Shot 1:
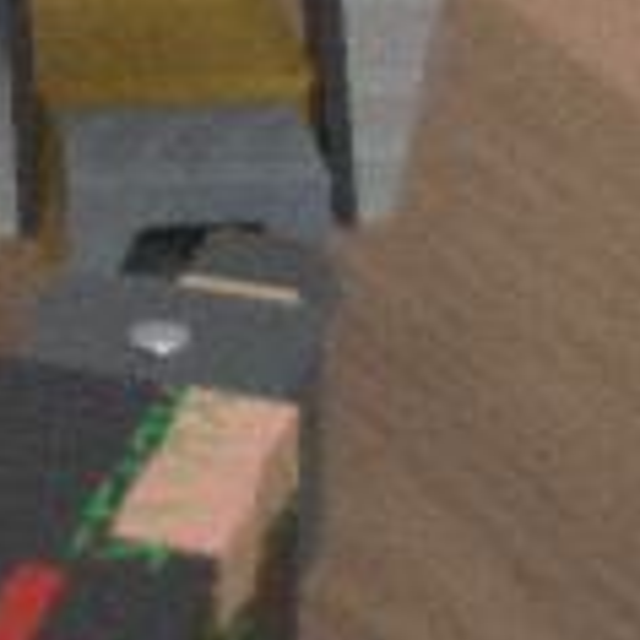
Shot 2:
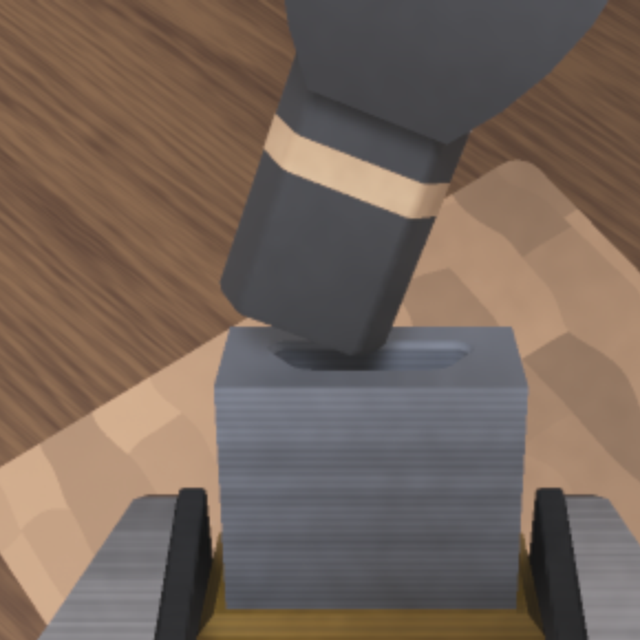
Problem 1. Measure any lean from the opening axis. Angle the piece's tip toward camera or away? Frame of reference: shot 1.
toward

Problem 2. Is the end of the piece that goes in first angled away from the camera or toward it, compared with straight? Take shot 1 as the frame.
away

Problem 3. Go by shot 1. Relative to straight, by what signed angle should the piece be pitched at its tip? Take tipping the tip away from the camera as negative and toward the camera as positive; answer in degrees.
+8°

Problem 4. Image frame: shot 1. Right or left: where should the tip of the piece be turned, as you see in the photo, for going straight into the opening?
left

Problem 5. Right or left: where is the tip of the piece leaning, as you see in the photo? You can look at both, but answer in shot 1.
right

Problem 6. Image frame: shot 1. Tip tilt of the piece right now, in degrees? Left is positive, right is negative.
-19°

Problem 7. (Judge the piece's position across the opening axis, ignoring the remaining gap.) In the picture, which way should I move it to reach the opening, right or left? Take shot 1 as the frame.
left

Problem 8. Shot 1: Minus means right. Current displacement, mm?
-3.9 mm
